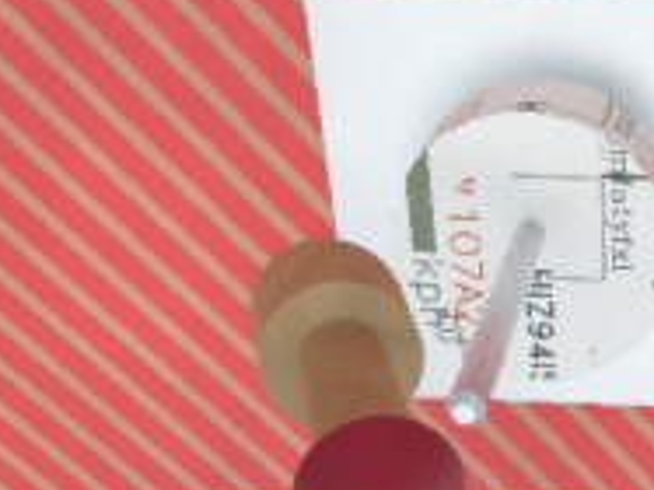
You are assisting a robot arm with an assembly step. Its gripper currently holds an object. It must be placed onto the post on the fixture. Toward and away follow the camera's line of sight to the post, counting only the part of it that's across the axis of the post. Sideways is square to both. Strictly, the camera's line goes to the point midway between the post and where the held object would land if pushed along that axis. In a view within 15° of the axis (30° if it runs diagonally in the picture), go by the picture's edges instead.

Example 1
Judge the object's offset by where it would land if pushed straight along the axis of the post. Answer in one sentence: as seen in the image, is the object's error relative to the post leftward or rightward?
Its error is leftward.
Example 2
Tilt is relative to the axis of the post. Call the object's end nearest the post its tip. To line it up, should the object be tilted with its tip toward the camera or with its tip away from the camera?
Tilt it 14° with its tip toward the camera.
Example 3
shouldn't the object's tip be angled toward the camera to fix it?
yes
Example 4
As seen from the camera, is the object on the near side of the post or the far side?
near
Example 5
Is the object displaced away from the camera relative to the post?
No
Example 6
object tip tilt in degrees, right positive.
-16
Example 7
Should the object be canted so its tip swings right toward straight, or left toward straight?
Right
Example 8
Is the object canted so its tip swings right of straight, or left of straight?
Left
